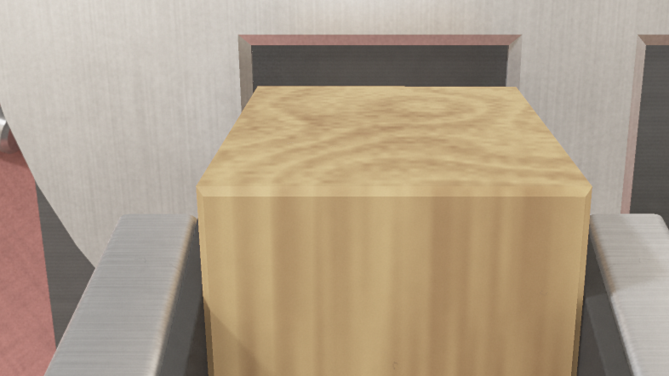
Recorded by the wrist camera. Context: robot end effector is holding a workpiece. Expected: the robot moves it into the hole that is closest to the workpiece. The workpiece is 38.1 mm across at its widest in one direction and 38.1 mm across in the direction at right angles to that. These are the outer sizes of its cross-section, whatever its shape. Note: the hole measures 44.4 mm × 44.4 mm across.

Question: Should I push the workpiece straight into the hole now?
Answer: Yes. It's lined up and straight, so guide it straight in.
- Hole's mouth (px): [379, 170]
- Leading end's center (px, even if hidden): [385, 206]
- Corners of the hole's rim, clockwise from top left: [250, 46], [510, 46], [498, 283], [260, 283]
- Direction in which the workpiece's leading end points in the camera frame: [0.00, -0.31, 0.95]
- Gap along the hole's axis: 21.4 mm
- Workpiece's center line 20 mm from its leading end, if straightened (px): [388, 256]
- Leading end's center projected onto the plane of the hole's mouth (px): [384, 166]
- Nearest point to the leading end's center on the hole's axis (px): [380, 211]
